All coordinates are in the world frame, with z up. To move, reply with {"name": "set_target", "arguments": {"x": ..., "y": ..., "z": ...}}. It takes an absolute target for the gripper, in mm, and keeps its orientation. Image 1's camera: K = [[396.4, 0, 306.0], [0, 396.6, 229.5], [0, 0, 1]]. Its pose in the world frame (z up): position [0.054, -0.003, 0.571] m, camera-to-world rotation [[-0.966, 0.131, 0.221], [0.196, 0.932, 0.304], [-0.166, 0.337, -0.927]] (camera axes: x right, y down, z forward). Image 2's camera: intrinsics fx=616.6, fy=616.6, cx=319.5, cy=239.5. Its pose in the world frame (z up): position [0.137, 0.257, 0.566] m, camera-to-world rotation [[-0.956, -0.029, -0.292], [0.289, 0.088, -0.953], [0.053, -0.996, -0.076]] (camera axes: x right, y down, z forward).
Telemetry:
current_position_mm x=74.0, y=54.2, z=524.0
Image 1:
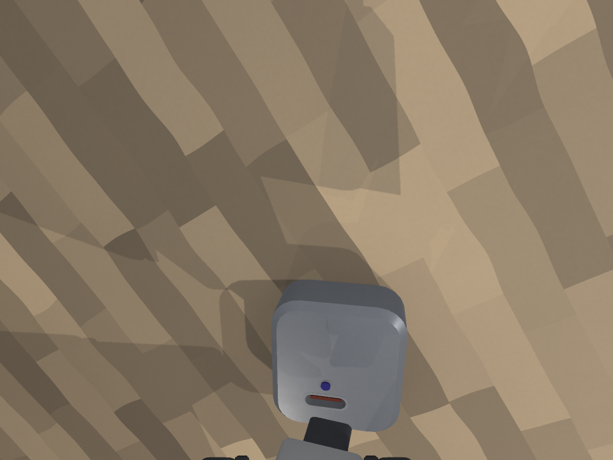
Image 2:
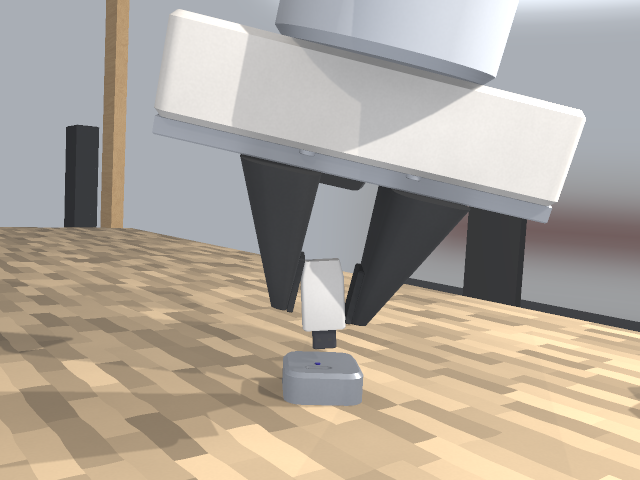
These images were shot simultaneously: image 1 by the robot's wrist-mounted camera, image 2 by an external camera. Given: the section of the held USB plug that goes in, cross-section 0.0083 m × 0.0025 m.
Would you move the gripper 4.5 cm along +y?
{"name": "set_target", "arguments": {"x": 74.0, "y": 99.2, "z": 524.0}}
